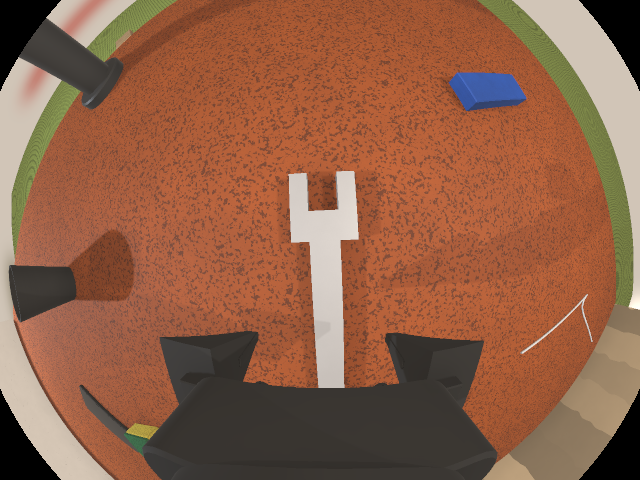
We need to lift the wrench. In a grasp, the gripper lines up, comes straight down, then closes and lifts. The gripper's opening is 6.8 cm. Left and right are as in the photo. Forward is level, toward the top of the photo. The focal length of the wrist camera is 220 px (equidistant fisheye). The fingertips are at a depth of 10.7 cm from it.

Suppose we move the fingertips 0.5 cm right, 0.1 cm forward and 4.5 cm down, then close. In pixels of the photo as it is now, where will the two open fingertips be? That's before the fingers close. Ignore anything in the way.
(282, 309) and (375, 309)

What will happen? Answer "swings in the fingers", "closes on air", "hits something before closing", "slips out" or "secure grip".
secure grip
